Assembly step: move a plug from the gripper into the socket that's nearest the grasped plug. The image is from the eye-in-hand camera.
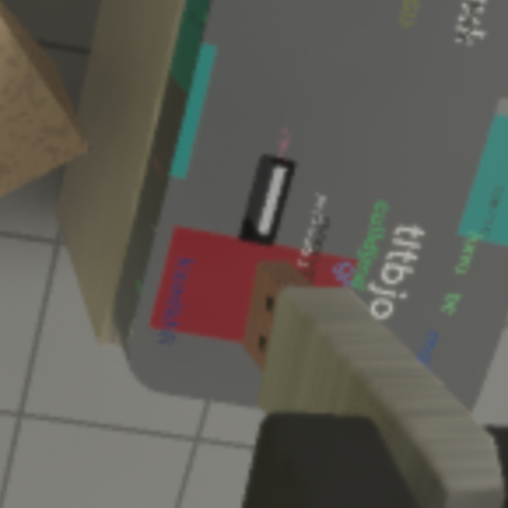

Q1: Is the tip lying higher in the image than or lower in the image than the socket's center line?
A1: Lower

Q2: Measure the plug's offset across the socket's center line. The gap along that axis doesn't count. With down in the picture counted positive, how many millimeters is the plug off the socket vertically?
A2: 7 mm

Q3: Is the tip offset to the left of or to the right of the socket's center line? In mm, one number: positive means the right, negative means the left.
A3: -4

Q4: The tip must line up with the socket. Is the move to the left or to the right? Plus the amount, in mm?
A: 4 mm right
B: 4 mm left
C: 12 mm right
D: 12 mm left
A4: A

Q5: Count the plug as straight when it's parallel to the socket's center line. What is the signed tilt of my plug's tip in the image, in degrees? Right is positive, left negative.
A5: -8°

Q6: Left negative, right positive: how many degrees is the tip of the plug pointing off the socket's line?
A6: -8°

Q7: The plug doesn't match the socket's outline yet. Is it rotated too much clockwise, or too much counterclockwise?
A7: It's rotated too much counterclockwise.

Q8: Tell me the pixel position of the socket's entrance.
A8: (267, 201)

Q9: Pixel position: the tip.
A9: (265, 304)

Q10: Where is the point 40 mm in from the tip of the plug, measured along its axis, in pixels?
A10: (405, 469)

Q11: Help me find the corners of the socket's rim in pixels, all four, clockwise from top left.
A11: (260, 153), (297, 161), (273, 247), (237, 240)

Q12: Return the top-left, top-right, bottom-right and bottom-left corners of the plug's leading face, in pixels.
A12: (257, 259), (289, 260), (273, 346), (241, 346)

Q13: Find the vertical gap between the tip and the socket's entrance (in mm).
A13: 18 mm

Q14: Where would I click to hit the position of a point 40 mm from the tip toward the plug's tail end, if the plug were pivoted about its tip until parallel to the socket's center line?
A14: (359, 462)

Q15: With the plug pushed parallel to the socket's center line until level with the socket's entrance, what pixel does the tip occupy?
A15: (233, 251)

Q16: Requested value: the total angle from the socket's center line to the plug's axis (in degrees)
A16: 8°
